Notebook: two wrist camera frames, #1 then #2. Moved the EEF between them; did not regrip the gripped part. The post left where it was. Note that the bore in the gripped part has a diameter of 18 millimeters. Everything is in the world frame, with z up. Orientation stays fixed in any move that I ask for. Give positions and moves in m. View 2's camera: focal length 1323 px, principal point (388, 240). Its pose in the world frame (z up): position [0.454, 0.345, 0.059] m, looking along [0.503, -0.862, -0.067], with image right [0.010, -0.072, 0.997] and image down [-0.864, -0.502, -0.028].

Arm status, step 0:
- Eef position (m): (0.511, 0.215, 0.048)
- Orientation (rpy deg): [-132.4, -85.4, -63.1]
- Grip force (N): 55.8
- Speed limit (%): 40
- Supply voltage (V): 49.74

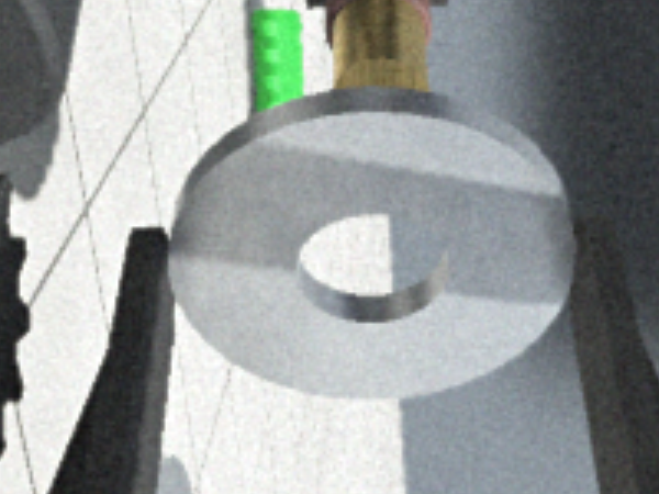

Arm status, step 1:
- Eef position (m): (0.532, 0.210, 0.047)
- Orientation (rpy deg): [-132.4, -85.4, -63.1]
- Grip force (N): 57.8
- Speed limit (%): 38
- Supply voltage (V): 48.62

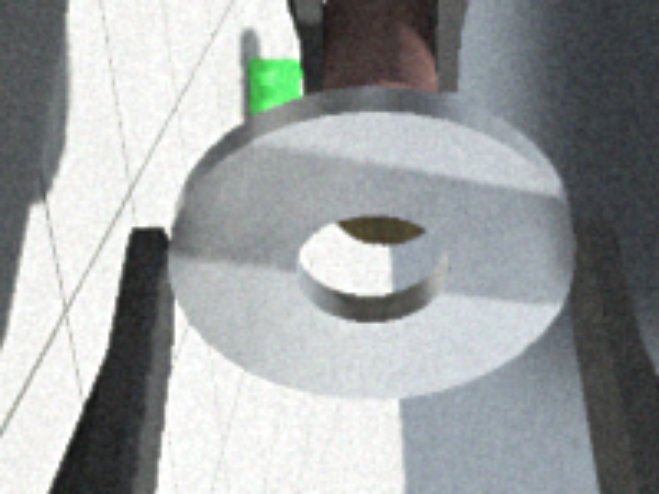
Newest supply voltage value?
48.62 V
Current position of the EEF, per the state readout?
(0.532, 0.210, 0.047)
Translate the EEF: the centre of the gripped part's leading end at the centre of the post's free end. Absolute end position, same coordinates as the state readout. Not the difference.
(0.538, 0.208, 0.048)
